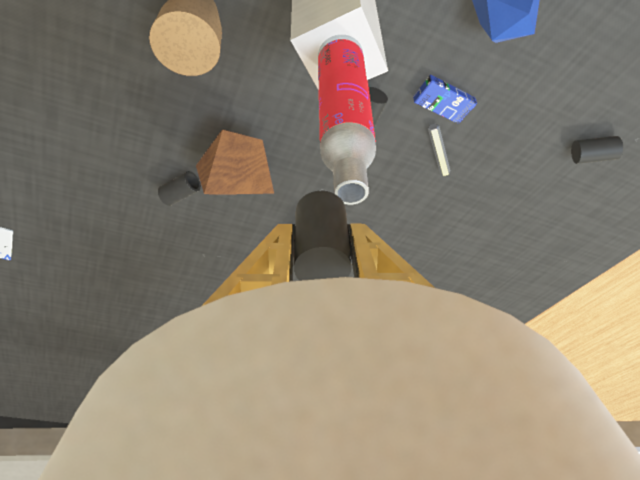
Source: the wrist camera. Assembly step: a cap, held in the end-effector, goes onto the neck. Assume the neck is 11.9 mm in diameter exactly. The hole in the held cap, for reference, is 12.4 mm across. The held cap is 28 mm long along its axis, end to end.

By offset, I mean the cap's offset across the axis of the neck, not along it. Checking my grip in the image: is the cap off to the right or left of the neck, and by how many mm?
Left, 10.6 mm
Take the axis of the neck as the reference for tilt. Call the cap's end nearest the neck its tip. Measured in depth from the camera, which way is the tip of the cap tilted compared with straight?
Away from the camera
